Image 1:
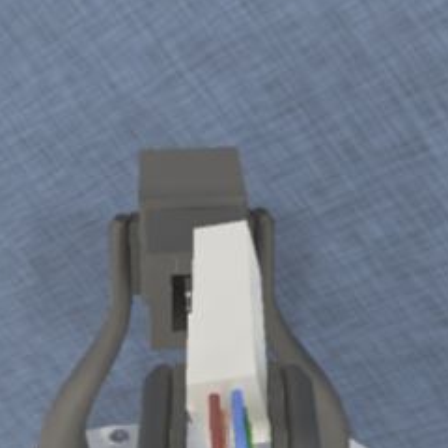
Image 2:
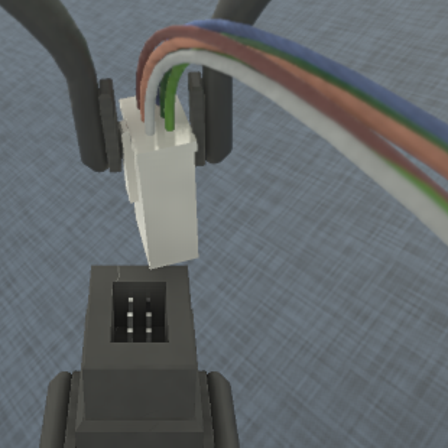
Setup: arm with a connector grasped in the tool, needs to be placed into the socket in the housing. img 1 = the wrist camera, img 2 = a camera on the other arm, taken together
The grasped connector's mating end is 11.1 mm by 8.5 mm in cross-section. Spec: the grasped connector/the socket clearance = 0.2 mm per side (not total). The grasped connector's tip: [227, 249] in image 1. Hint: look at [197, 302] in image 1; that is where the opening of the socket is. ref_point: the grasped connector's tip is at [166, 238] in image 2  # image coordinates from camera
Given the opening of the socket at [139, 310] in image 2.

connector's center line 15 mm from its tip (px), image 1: [229, 327]
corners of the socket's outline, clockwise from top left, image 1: [171, 274], [224, 272], [224, 329], [172, 332]
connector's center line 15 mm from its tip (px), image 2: [161, 180]
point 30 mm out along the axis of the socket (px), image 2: [139, 162]
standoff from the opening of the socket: 3.1 mm
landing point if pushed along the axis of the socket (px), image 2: [165, 251]
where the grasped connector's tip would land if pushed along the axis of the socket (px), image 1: [225, 237]

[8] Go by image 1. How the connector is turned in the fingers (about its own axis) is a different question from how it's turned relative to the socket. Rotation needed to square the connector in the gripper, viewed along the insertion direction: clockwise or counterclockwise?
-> Clockwise

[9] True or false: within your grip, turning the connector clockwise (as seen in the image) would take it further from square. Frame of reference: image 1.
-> False

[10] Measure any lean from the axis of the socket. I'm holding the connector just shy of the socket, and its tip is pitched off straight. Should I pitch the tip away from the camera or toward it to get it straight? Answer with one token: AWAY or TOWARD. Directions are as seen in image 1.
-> AWAY

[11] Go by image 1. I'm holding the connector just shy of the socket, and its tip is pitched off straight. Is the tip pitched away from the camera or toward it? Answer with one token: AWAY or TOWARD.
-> TOWARD

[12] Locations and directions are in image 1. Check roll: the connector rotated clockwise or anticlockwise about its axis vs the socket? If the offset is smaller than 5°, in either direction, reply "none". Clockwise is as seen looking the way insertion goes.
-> anticlockwise

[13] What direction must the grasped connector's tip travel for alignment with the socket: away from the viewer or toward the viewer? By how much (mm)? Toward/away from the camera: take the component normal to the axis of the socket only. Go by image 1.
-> 12.0 mm away

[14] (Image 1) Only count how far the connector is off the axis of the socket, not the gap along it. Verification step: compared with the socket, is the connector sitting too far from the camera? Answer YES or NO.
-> NO

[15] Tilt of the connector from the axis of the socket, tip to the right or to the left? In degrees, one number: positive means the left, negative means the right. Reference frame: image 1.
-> -5
